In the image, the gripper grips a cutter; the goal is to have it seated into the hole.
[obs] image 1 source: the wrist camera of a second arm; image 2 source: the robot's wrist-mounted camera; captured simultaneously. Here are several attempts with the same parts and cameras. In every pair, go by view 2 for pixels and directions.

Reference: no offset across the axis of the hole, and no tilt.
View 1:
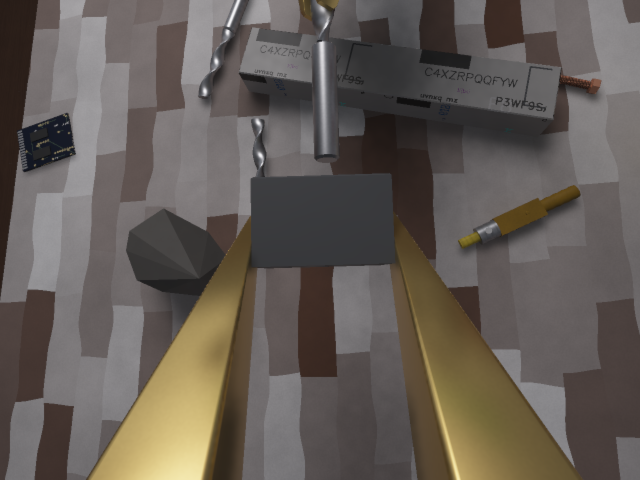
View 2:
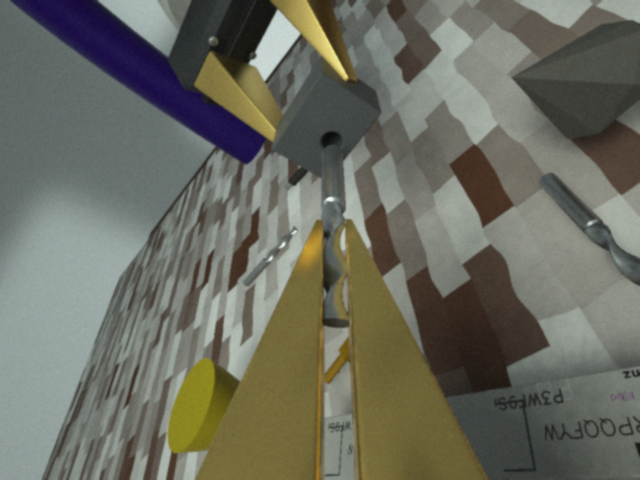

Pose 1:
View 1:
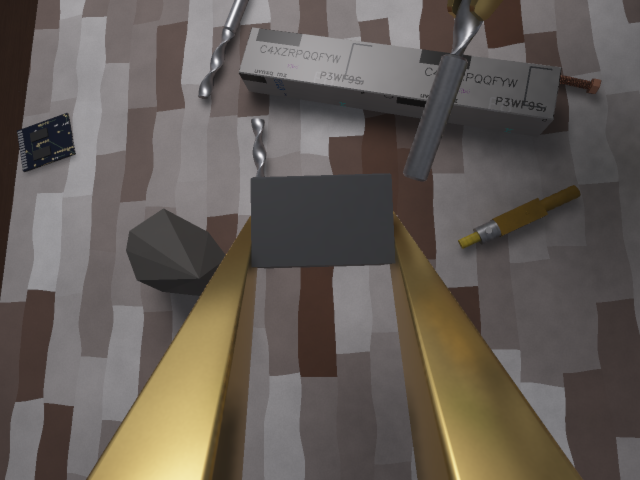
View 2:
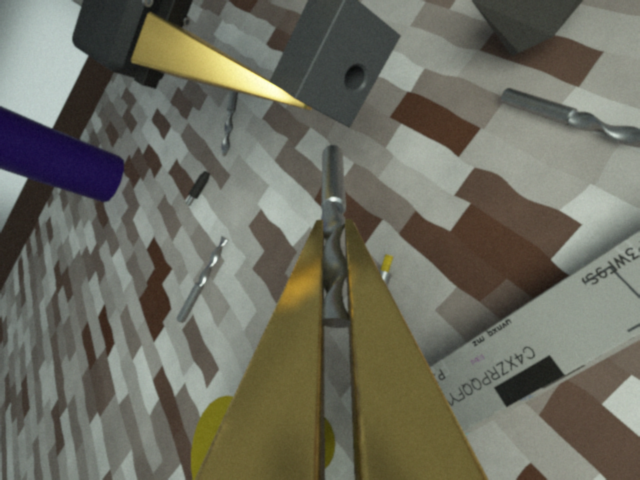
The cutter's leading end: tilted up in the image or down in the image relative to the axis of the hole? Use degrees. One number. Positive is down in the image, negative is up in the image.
-18.3
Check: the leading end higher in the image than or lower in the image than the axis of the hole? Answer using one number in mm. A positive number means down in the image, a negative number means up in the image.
+30
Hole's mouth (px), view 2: [356, 78]
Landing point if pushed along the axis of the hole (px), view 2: [328, 150]
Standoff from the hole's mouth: 4 mm

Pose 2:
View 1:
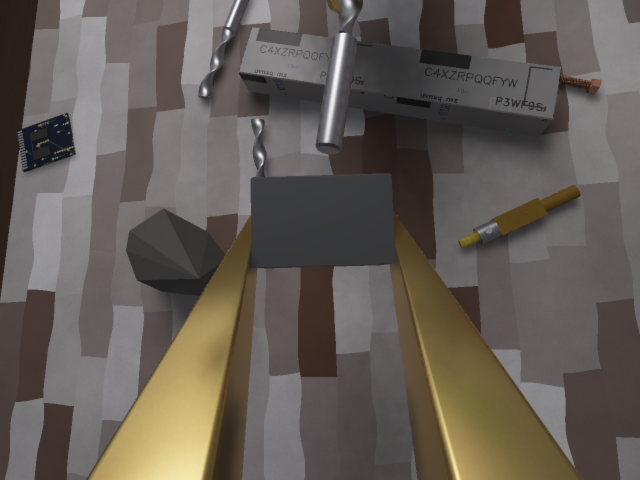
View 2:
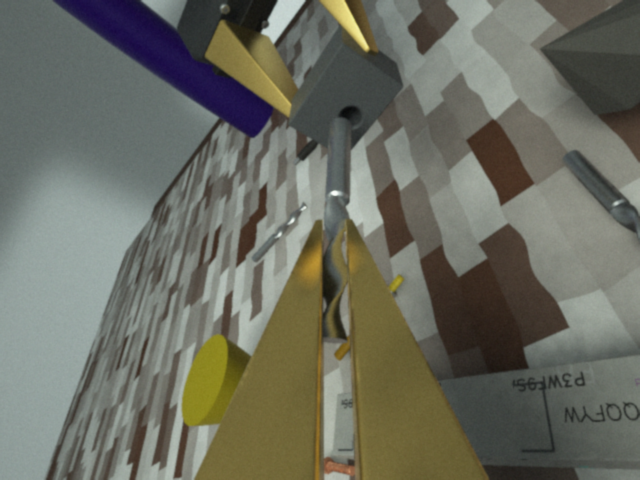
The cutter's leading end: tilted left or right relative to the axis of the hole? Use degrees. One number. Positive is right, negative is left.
+2.7
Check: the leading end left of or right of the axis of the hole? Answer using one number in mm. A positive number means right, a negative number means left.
-4
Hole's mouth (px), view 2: [351, 117]
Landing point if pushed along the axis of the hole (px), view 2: [340, 111]
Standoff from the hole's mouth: 12 mm
